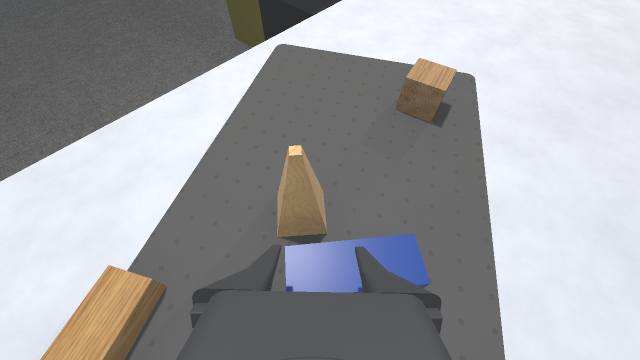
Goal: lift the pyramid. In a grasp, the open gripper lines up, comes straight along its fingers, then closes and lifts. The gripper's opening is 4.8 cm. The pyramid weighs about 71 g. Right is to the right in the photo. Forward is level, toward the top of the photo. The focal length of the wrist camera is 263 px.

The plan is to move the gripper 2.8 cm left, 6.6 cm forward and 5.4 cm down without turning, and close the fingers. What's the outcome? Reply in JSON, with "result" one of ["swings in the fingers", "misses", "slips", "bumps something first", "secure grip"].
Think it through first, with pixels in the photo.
Open fingertips: [263, 199] and [313, 200]
Their height above the table: 4.1 cm
Way in: a finger hits the pyramid at [314, 203].
Answer: {"result": "bumps something first"}

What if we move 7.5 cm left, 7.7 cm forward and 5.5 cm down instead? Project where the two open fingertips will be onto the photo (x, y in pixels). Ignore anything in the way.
[217, 190] and [266, 191]

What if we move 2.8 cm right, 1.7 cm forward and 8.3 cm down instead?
[321, 260] and [372, 261]

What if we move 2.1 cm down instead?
[284, 257] and [351, 258]

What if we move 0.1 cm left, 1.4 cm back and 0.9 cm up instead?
[276, 265] and [357, 266]
